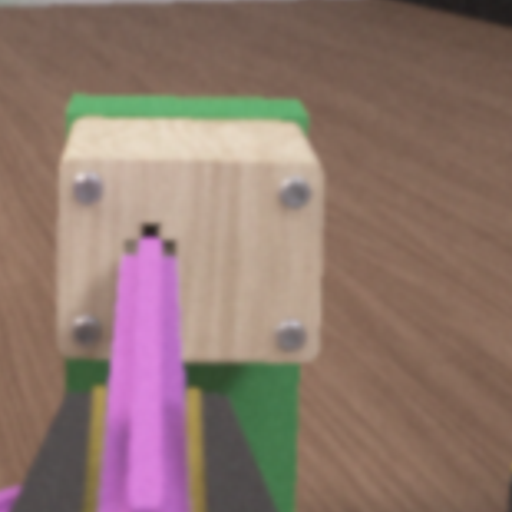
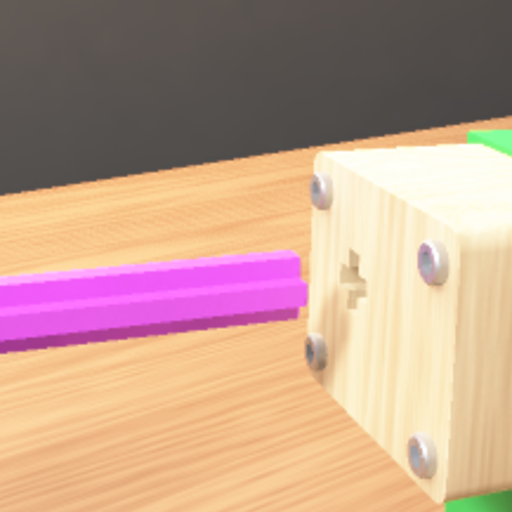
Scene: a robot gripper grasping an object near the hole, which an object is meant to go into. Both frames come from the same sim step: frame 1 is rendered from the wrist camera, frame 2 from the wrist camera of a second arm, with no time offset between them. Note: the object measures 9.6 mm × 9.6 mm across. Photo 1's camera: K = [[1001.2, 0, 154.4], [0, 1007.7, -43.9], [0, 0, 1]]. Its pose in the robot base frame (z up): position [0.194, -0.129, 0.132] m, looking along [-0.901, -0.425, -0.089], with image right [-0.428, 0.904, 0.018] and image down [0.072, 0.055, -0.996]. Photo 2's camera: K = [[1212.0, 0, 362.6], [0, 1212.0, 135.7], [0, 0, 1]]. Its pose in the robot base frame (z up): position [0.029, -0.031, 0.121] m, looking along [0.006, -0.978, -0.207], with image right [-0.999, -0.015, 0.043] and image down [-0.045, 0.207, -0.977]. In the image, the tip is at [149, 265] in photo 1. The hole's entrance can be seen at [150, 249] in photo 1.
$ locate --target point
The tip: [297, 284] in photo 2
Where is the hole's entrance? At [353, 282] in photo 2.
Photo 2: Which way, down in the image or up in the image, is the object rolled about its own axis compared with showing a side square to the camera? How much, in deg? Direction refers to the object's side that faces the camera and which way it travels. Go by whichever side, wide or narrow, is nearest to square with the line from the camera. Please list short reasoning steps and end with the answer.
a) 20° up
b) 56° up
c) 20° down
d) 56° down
Across its tip, its midline runs from [296, 311] to [298, 256]
Square to the camera, that would run from [300, 313] to [294, 255]
So it's rolled about 20° down in the image
=> c
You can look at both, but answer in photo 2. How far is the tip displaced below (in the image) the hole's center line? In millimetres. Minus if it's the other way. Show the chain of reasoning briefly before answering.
Tip at [297, 284], hole at [353, 282]
Gap along the axis ≈ 9.1 mm
Pushed straight in, it lands at [352, 278]
Its miss has a component of 4.4 px up in the image
Scale that way ≈ 6.64 px/mm
Offset = 4.4 / 6.64 = 0.7 mm
=> -0.7
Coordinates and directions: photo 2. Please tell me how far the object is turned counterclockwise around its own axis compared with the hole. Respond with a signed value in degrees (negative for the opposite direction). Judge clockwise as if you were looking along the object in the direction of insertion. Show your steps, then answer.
Across its tip, its midline runs from [296, 311] to [298, 256]
Matched to the hole, that would run from [296, 311] to [298, 256]
So it's rolled about 0°
=> 0
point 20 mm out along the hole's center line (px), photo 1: [149, 295]
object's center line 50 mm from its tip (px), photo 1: [146, 421]
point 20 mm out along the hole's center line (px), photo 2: [227, 296]
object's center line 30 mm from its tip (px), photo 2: [95, 305]
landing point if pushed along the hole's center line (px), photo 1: [149, 246]
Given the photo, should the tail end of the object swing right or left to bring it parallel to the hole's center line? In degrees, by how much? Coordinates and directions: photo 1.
0°
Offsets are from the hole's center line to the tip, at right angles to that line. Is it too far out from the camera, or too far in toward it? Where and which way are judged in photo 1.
Too far in toward the camera, 0.6 mm.
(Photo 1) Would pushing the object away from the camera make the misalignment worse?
No
